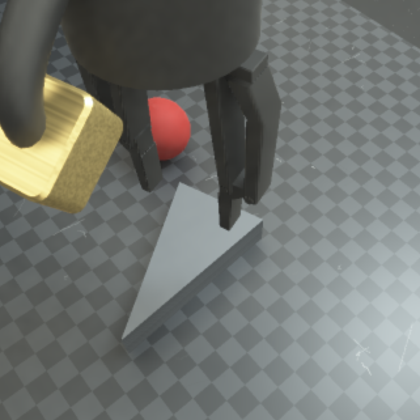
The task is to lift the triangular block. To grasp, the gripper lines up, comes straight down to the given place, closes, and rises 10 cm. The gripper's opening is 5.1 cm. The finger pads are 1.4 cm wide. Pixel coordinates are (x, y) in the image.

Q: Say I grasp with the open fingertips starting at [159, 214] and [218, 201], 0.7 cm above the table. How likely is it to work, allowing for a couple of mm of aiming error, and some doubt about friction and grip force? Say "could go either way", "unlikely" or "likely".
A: could go either way
